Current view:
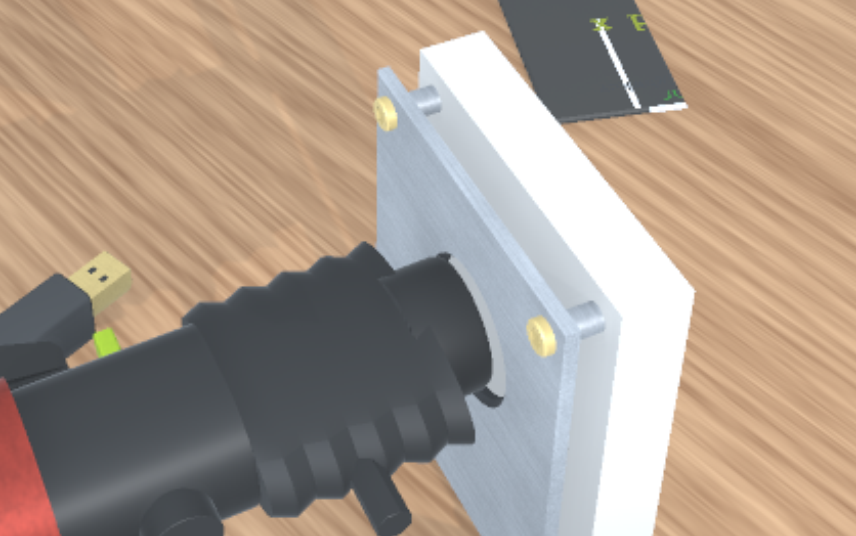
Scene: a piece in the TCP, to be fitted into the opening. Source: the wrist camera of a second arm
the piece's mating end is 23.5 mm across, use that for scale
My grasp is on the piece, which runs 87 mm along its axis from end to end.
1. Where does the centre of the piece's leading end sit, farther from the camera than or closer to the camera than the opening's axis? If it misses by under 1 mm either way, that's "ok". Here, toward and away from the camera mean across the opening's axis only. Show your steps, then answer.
Tip at [461, 320], opening at [467, 329]
Gap along the axis ≈ 1.3 mm
Pushed straight in, it lands at [468, 318]
Its miss has a component of 5.1 px closer to the camera
Scale that way ≈ 1.94 px/mm
Offset = 5.1 / 1.94 = 2.6 mm
Answer: Closer
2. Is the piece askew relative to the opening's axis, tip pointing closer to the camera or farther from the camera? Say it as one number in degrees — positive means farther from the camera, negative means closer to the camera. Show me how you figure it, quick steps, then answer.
If it were straight, the piece would be seen about 71° from end-on
It's seen about 73° from end-on
Its rear end leans 73 - 71 = 2° farther from the camera, so its tip points closer to the camera
Answer: -2
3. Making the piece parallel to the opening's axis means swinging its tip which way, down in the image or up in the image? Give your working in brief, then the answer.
Tip at [461, 320]
50 mm back along its center line: [182, 429]
If it were straight, that would be at [180, 420]
The difference has a component of 9.4 px down in the image
At about 6.42 px/mm, that's 9.4 / 6.42 = 1.5 mm
Its rear end leans asin(1.5 / 50) = 2° that way, so its tip points up in the image
Answer: Down
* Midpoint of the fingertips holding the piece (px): [105, 462]
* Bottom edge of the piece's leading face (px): [486, 384]
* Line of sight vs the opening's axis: 71°
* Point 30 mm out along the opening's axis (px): [304, 387]
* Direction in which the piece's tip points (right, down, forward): [0.91, -0.30, 0.28]
